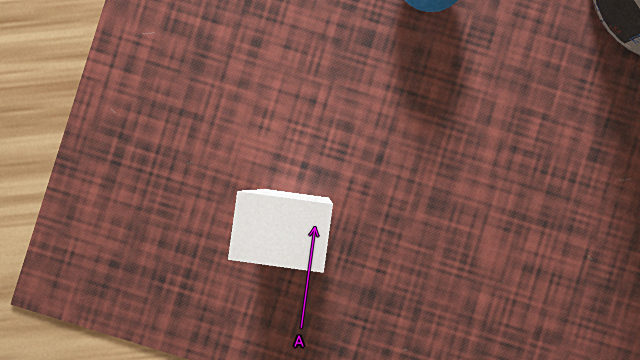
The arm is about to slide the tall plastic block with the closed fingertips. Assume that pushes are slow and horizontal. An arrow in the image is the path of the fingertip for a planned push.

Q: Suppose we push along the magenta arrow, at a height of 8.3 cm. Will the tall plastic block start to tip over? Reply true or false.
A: true
